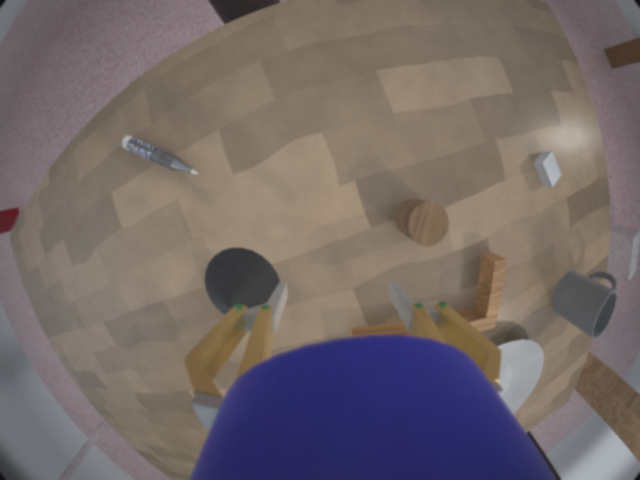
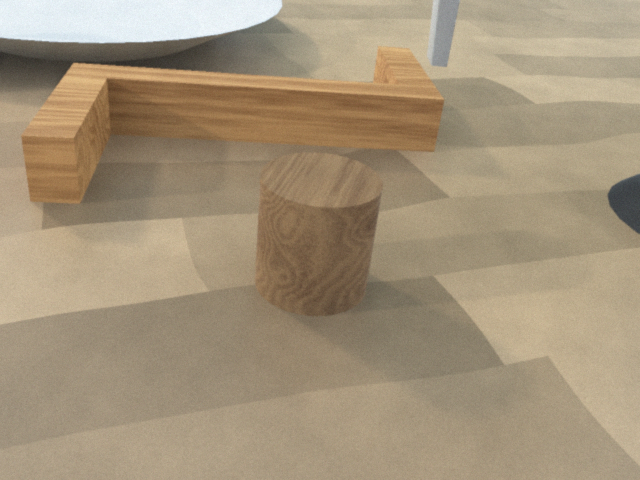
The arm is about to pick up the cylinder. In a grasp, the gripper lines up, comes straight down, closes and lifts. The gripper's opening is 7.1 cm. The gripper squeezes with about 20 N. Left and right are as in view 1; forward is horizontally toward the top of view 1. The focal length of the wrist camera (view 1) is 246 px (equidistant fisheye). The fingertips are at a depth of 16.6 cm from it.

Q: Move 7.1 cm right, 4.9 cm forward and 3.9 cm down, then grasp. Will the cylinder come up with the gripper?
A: Yes

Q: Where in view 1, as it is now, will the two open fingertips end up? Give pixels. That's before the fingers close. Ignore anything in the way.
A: [380, 212] and [456, 215]

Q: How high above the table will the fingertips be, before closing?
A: 2.3 cm
